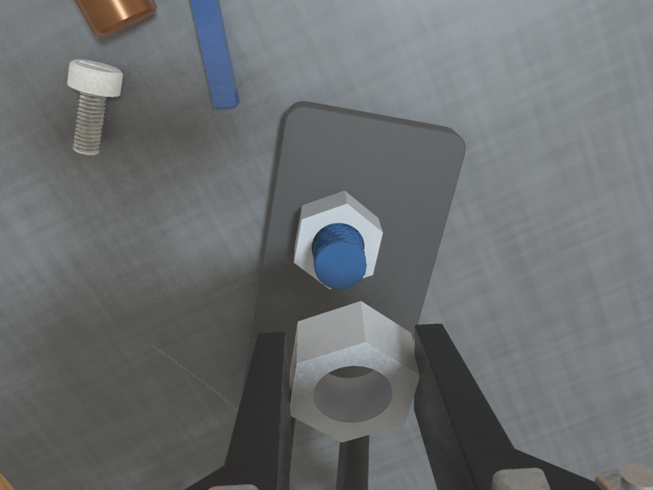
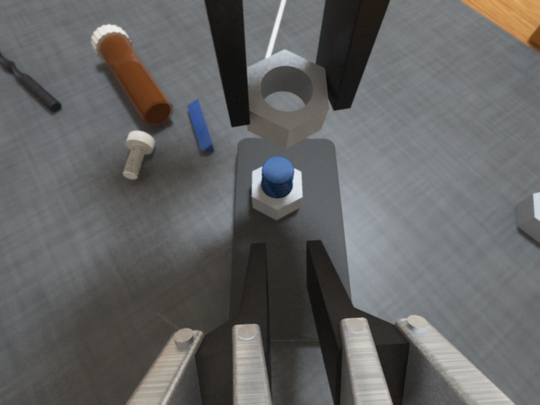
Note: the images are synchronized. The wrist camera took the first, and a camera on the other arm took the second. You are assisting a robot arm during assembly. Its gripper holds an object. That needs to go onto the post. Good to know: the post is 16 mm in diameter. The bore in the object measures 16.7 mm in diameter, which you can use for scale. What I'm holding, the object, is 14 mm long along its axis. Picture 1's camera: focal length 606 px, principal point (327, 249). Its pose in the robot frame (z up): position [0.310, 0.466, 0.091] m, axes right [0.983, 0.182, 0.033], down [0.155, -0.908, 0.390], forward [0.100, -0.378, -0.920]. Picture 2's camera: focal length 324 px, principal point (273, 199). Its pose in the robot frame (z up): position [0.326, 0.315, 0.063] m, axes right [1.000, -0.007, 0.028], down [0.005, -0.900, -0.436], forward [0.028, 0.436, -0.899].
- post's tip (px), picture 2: (278, 169)
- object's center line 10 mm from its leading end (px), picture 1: (351, 382)
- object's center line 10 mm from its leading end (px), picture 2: (285, 94)
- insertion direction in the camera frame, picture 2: [-0.03, 0.44, 0.90]
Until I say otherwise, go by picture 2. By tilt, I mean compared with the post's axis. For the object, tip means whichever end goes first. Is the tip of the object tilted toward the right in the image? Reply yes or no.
no
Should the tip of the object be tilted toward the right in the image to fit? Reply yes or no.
yes
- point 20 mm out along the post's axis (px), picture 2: (280, 144)
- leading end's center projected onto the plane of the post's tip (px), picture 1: (339, 272)
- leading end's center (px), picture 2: (283, 111)
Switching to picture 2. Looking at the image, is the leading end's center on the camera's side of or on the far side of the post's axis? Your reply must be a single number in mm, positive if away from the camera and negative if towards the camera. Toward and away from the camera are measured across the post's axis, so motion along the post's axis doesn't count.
-1.8
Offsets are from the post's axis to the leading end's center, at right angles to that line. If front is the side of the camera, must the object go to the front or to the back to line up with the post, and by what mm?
To the back, 1.8 mm.
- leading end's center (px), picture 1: (349, 351)
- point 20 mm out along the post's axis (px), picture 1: (344, 298)
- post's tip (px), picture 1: (340, 266)
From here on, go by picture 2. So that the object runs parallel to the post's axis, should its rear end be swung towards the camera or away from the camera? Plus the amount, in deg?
9.2° away
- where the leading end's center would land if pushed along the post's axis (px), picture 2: (278, 172)
